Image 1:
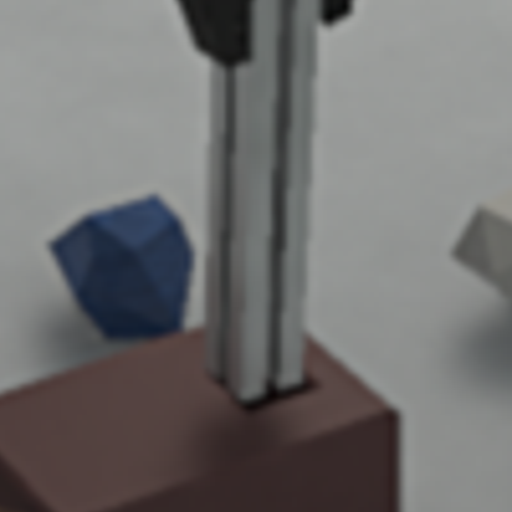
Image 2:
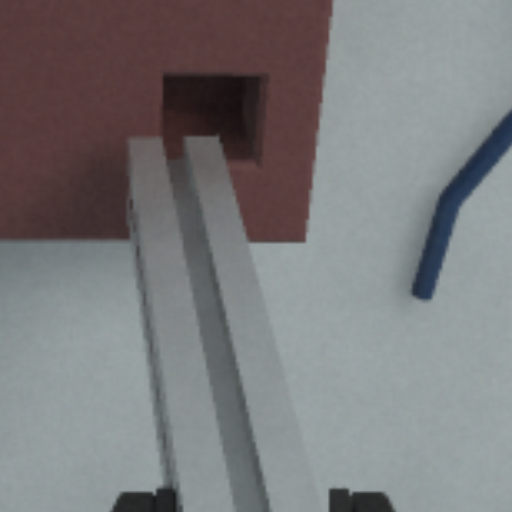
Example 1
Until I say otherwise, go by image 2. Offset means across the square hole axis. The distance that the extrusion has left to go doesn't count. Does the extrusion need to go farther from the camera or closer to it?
Closer to the camera, by 5.4 mm.
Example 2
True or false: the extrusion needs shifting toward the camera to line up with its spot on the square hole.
True
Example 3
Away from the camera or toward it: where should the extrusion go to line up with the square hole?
Toward it
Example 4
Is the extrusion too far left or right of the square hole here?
left
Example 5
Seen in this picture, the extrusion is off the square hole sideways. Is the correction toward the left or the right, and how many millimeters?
Toward the right, 7.6 mm
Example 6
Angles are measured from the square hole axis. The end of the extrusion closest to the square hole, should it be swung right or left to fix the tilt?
It should be swung right.
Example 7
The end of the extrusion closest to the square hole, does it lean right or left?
It leans left.
